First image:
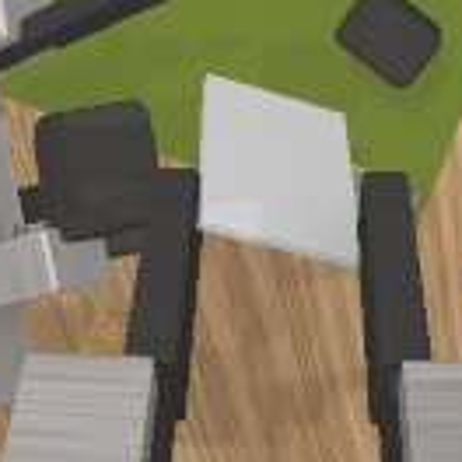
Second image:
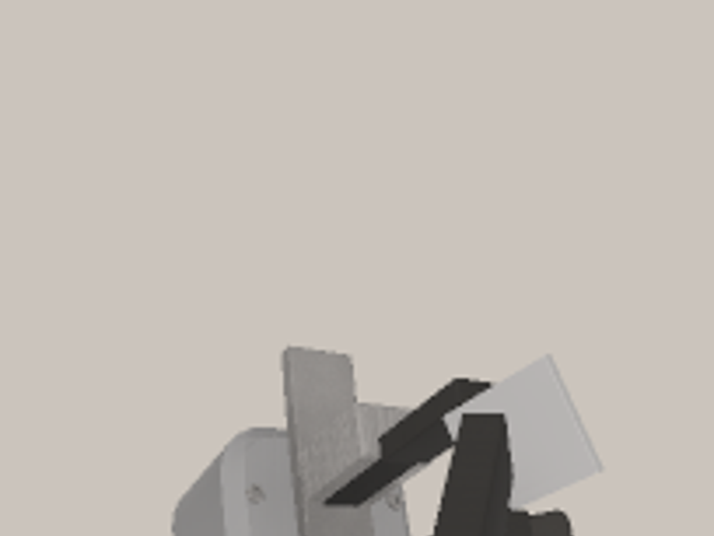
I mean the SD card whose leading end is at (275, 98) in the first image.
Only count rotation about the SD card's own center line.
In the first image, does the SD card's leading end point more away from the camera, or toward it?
Away

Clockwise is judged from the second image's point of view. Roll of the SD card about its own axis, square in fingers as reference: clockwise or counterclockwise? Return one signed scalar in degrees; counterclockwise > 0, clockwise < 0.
22
